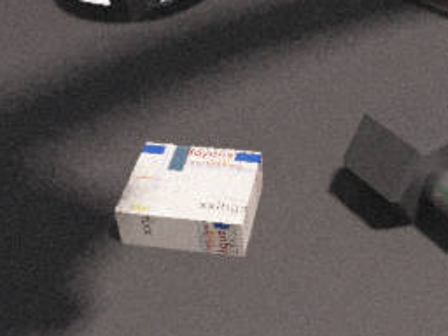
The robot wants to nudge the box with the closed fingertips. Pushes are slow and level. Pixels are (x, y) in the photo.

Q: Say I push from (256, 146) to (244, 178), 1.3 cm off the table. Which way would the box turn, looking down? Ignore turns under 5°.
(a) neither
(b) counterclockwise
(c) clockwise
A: c

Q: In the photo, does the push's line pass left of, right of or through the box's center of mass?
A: Right of it

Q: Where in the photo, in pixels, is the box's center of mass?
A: (193, 197)

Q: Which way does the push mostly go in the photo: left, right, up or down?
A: down
